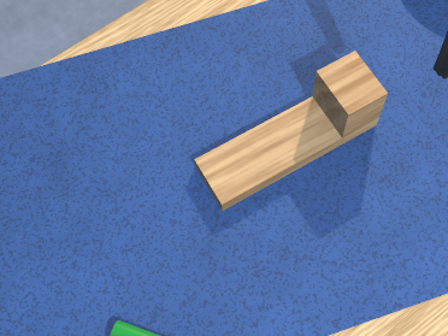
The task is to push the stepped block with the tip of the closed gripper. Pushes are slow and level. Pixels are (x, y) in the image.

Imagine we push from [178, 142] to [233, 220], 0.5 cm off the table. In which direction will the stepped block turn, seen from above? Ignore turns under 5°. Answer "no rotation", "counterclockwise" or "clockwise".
counterclockwise
